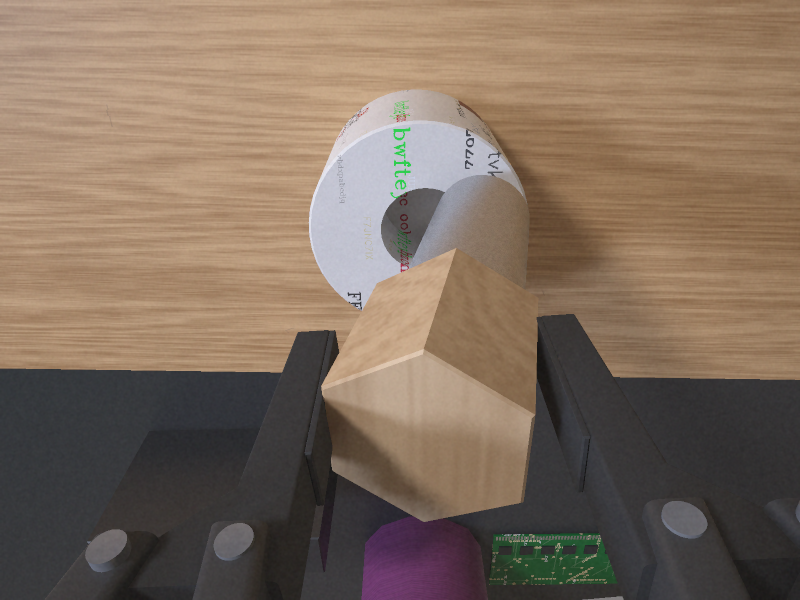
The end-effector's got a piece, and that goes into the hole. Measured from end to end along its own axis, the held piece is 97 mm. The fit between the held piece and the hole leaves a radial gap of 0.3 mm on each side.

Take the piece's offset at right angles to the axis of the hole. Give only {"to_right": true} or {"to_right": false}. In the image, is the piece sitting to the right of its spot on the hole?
{"to_right": true}
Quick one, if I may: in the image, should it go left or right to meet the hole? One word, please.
left
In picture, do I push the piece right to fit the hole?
No
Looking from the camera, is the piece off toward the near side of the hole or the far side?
Near side
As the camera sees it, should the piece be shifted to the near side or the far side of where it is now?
the far side
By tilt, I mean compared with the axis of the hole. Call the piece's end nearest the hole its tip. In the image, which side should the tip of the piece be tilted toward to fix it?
Left
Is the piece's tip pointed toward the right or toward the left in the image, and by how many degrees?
Toward the right, 13°
